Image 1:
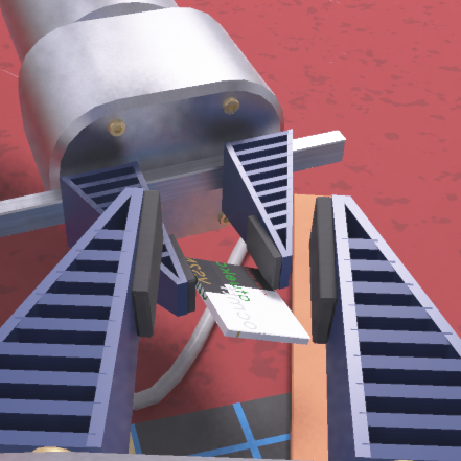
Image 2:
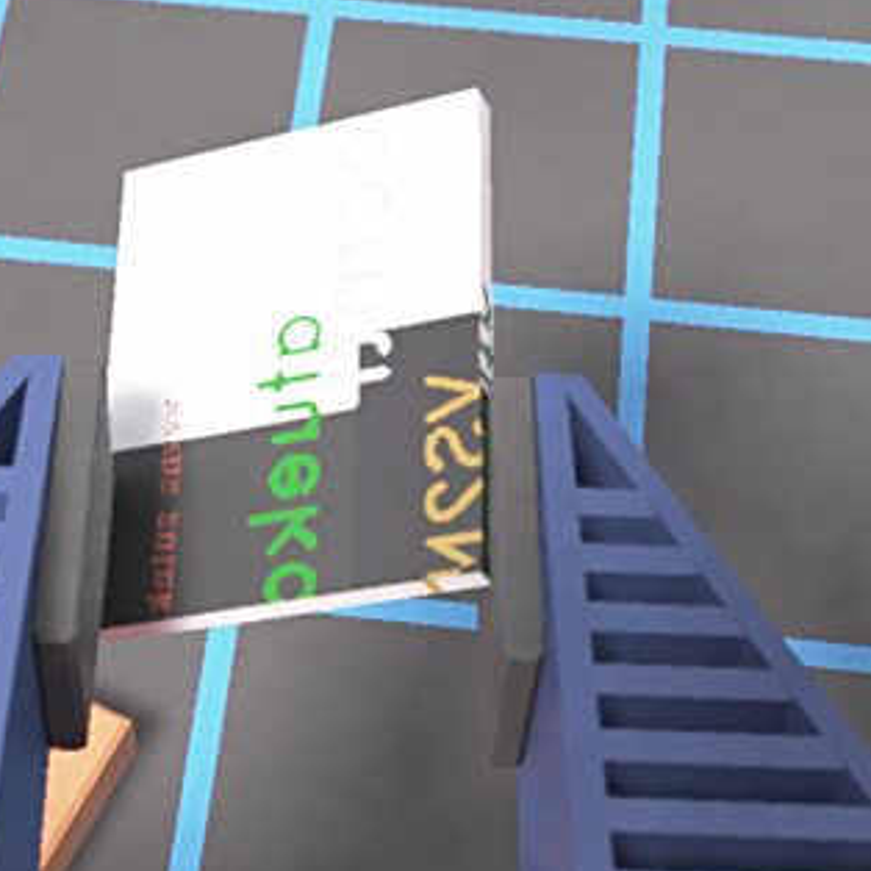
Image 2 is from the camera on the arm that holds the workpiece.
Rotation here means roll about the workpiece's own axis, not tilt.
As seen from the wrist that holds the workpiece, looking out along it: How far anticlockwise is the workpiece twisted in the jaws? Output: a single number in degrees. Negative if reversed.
25

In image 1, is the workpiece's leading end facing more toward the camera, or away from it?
Toward

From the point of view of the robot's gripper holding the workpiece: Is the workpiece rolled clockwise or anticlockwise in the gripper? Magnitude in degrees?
25° anticlockwise

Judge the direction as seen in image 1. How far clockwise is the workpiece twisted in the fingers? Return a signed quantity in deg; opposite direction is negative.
25

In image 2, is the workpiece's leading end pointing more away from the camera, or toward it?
Away
